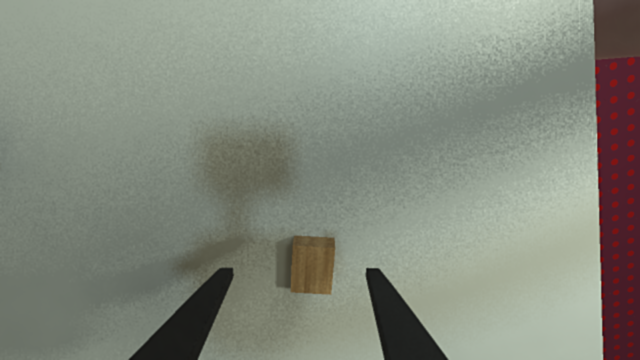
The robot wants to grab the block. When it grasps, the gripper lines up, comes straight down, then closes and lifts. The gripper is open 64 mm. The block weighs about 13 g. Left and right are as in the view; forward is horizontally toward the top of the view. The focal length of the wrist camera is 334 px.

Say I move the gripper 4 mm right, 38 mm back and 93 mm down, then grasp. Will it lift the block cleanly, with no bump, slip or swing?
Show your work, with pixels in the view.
Open fingertips: [272, 249] and [353, 249]
Their height above the table: 5 mm
Way in: clear.
The fingers overlap it by 12 mm from their tips.
Width at the pads: 31 mm
Once gripped, the pads press on it head-on.
Weight: about 13 g
Center of mass: [312, 264], 11 mm horizontally from the middle of where it's gripped
The pads can hold that.
Answer: Yes

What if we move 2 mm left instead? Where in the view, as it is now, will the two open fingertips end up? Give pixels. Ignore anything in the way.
[230, 272] and [362, 272]

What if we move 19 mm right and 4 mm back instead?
[273, 278] and [404, 279]

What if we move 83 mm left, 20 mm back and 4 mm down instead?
[77, 301] and [201, 301]
